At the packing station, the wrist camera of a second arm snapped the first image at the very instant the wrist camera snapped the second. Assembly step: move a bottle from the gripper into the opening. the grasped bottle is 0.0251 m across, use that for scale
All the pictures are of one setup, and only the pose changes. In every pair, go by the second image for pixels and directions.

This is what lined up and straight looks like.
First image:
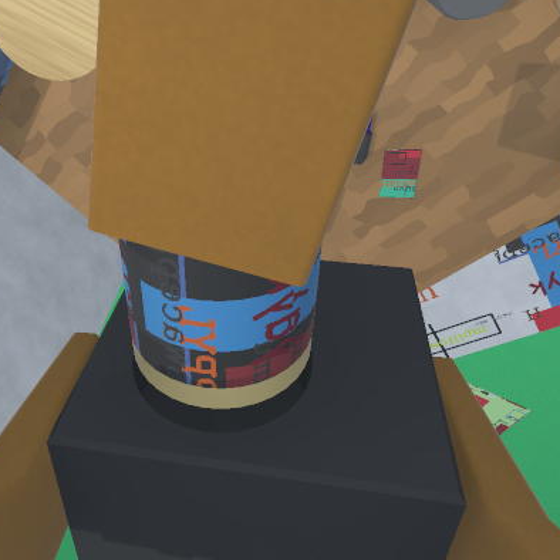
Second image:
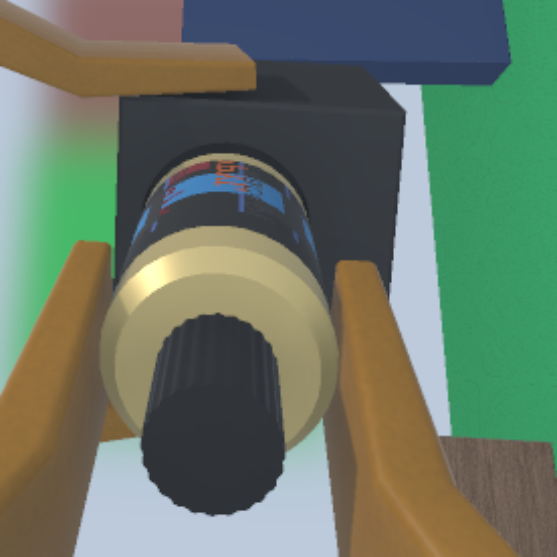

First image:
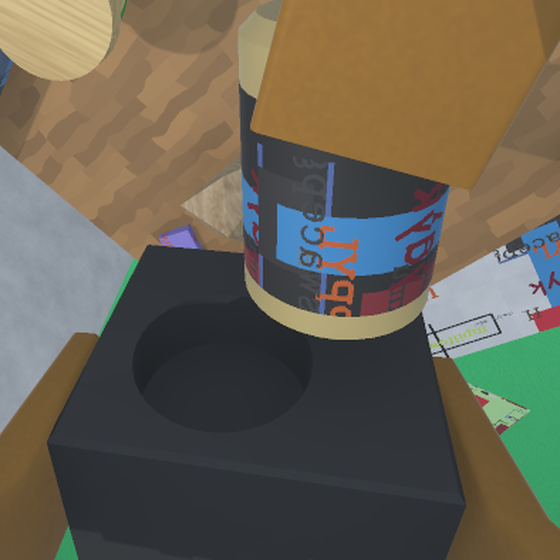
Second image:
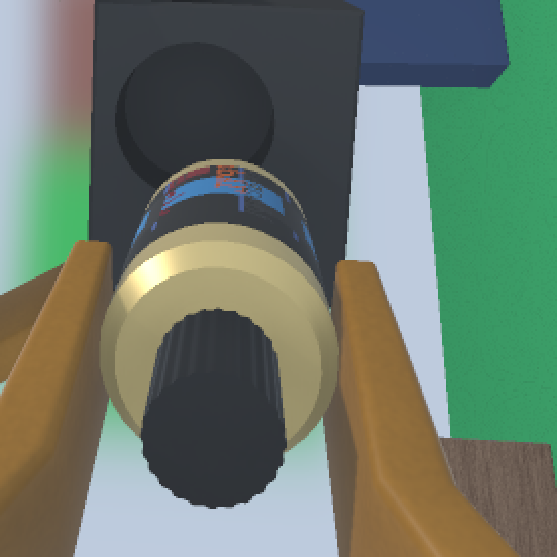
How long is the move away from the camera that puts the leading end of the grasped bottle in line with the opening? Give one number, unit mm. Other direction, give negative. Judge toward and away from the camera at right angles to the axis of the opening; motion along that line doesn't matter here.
-14.6
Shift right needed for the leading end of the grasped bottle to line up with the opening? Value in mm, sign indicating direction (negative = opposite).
-7.0
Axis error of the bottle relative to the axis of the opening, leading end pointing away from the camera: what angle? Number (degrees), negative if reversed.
2
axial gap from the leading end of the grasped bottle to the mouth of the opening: 9.8 mm

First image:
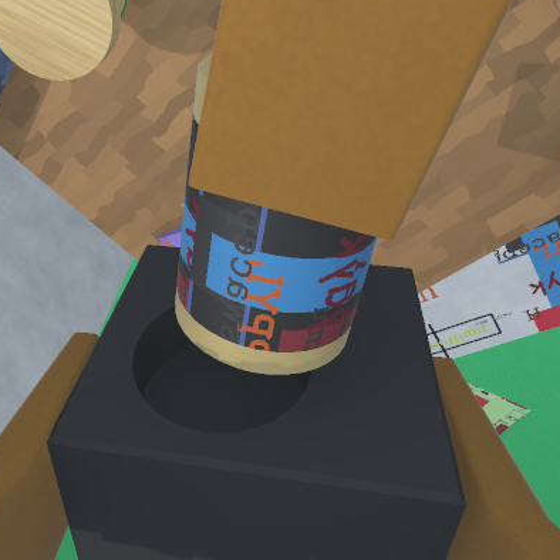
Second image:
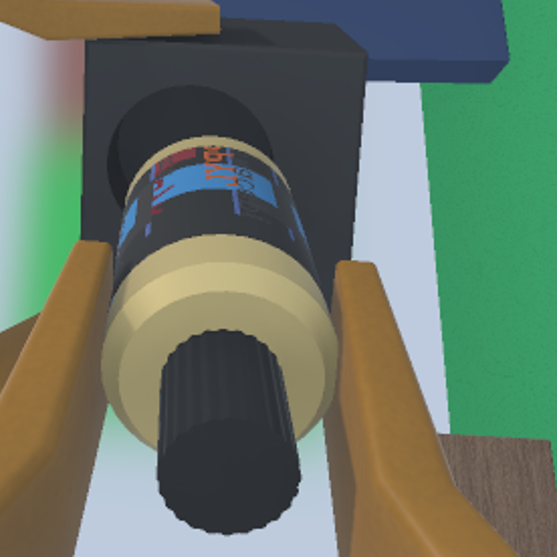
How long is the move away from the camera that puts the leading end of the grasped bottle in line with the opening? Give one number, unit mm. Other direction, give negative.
-4.6
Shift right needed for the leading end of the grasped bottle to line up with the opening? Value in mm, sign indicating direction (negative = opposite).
-3.9
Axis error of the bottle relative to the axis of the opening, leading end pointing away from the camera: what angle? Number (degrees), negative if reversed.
-6
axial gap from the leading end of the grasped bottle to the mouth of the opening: 4.1 mm

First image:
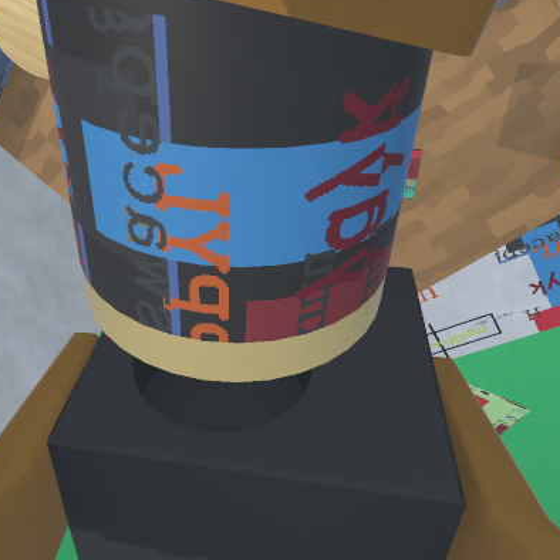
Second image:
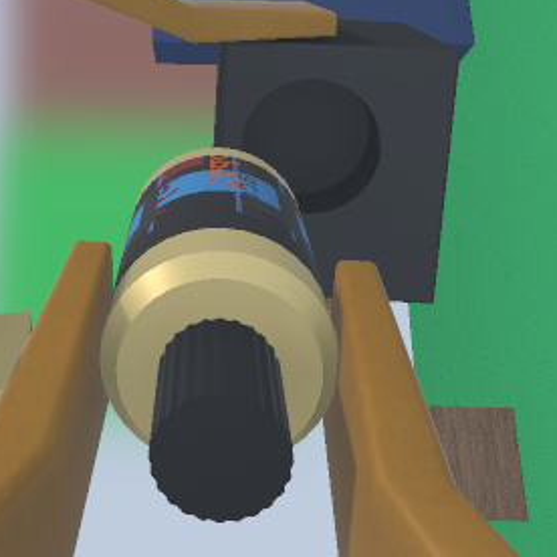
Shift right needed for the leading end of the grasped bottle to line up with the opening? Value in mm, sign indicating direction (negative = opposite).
18.3
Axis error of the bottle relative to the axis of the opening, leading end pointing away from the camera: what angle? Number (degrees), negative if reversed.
-1
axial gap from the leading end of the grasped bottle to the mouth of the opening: 27.9 mm

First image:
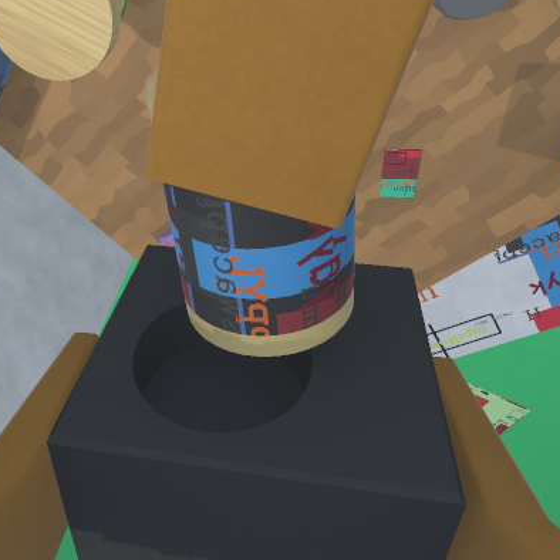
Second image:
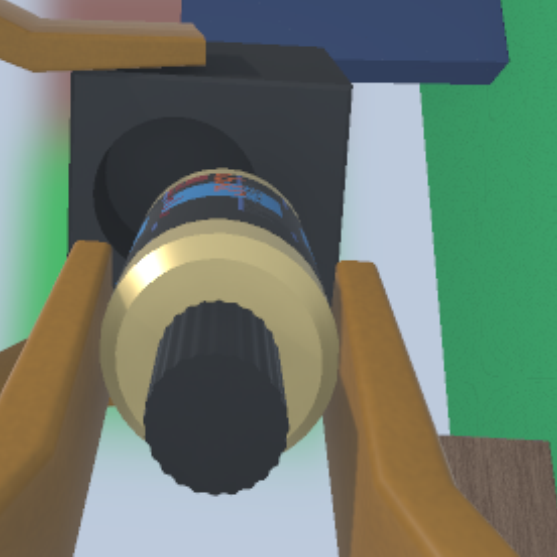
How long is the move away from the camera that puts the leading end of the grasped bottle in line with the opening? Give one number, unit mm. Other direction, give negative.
-5.4
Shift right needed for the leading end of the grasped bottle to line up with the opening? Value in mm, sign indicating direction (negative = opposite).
-8.2
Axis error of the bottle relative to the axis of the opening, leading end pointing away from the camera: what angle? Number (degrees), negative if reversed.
6
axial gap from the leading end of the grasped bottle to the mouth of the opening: 3.4 mm
